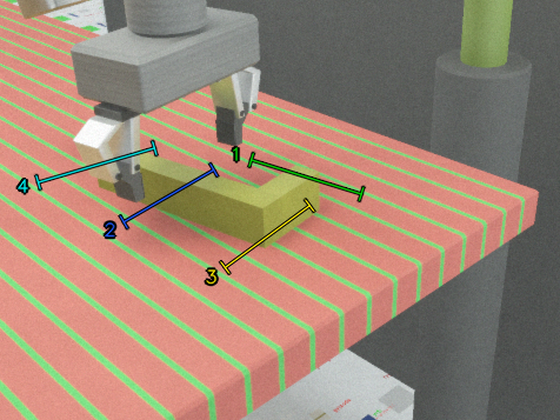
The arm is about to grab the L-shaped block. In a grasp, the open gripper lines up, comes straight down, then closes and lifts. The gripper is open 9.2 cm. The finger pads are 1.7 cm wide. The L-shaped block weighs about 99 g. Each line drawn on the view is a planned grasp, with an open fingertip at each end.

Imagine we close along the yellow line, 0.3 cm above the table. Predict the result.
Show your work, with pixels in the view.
Open fingertips: [225, 267] and [309, 205]
Way in: a finger hits the L-shaped block at [317, 173].
Answer: A finger hits the L-shaped block on the way in.
